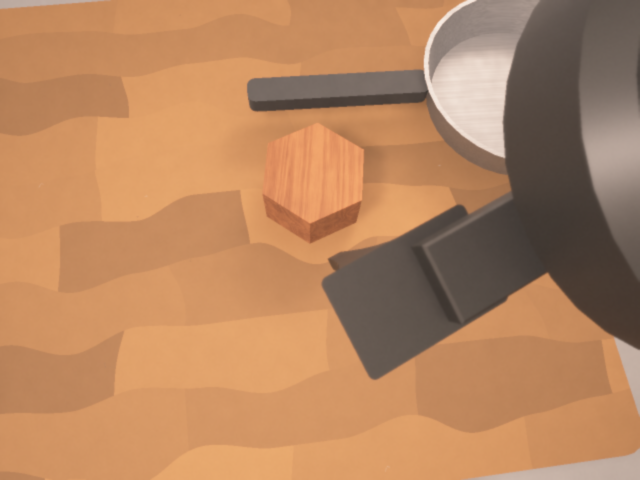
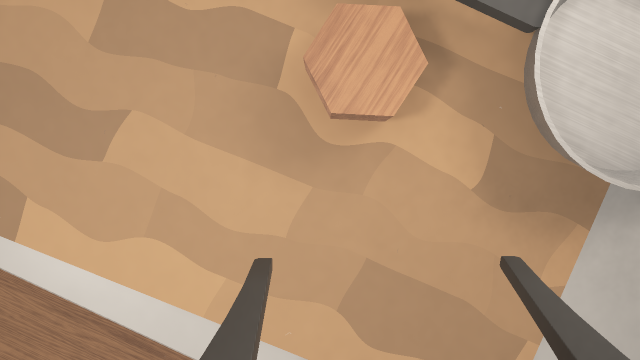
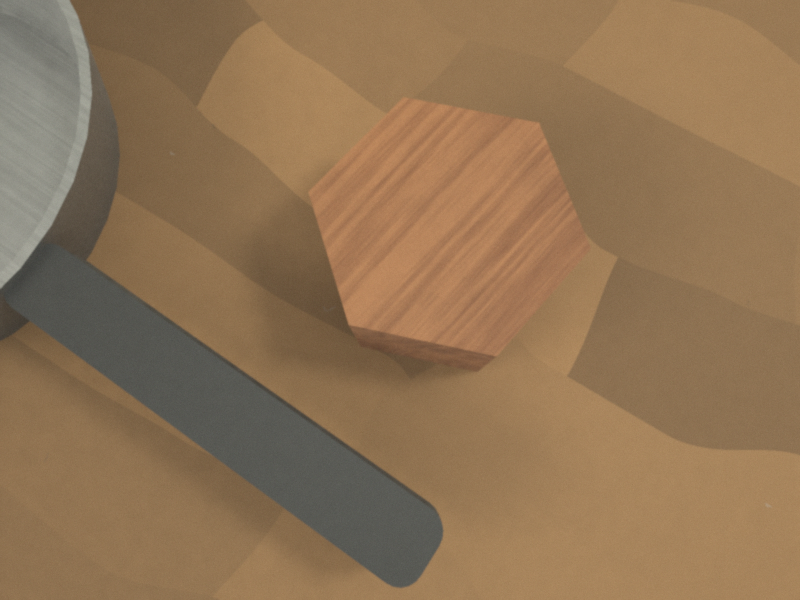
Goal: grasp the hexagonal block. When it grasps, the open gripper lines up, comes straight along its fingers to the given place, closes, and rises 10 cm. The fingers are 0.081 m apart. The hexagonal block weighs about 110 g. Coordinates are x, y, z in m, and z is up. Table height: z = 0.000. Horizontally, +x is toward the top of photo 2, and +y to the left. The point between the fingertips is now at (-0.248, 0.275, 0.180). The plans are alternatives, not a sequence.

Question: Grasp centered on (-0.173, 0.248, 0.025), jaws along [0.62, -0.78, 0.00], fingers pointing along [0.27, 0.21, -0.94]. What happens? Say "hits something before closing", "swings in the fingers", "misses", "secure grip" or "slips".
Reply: slips

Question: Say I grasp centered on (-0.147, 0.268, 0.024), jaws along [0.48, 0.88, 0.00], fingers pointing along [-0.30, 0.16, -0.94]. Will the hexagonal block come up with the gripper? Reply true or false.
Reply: true

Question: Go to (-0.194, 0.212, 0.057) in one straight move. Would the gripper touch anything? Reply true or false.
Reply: false

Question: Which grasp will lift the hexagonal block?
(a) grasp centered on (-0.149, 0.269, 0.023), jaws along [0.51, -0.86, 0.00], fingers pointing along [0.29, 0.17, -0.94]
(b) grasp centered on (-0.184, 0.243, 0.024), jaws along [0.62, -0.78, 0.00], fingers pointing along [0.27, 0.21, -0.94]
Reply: (a)

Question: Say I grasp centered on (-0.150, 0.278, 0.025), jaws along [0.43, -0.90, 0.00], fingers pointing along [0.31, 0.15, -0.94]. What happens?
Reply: A finger hits the hexagonal block on the way in.

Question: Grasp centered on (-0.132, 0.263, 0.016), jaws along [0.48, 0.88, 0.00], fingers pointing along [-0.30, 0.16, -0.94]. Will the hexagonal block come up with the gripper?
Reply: Yes.
